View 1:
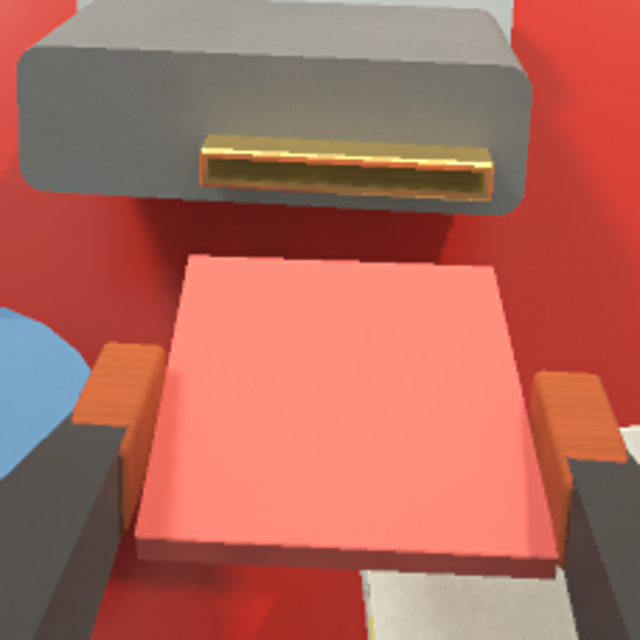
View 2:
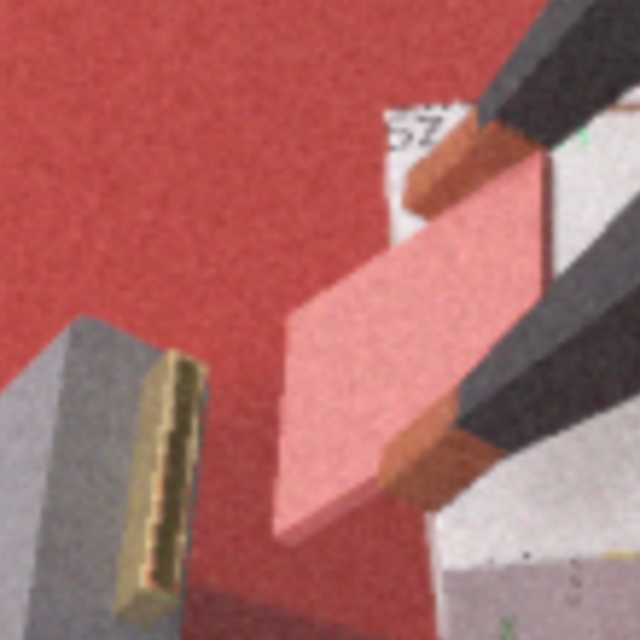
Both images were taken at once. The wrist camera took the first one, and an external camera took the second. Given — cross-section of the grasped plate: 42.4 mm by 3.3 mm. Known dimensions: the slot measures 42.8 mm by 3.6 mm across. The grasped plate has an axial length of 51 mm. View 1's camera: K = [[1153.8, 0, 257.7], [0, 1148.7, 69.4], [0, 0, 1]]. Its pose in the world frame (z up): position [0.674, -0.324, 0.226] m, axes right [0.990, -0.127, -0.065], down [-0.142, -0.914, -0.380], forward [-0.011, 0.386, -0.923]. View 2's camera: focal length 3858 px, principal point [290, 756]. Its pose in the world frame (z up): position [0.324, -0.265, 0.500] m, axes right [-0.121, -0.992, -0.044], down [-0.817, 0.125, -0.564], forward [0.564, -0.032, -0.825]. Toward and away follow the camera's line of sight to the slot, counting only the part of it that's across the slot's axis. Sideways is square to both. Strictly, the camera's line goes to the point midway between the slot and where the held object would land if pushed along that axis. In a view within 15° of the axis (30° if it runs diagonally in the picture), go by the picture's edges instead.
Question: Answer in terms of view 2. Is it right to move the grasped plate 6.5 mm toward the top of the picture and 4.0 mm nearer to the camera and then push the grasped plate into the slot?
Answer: Not yet. Swing the grasped plate's tail end 8 degrees toward the top of the picture and 8 degrees nearer to the camera, pivoting on its leading end. Then make that move, and slide it straight in.
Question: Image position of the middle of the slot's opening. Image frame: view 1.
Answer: [344, 175]
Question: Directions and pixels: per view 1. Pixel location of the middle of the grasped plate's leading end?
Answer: [339, 270]
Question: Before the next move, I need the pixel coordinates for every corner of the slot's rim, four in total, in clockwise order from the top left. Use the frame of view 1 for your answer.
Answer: [208, 157], [484, 171], [483, 194], [207, 179]
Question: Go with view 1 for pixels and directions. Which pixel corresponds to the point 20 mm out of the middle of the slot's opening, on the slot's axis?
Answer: [341, 221]
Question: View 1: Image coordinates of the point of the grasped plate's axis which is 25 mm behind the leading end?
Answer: [341, 387]
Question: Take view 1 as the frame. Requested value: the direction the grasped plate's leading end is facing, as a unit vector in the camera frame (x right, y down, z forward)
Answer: [0.05, -0.41, 0.91]
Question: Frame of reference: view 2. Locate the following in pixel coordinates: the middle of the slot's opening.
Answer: [175, 472]
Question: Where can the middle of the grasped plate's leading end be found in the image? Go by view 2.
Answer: [288, 429]
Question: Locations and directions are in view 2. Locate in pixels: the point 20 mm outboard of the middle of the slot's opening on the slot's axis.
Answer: [248, 405]
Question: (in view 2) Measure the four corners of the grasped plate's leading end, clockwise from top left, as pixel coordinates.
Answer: [288, 315], [304, 326], [289, 547], [272, 536]
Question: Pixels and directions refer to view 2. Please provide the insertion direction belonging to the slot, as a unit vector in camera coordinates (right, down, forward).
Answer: [-0.55, 0.43, 0.72]
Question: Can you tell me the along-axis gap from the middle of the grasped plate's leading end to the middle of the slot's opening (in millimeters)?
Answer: 19.0 mm
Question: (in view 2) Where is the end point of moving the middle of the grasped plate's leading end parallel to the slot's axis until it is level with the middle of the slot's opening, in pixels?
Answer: [219, 492]
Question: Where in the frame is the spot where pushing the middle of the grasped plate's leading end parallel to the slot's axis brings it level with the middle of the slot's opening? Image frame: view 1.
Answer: [343, 222]
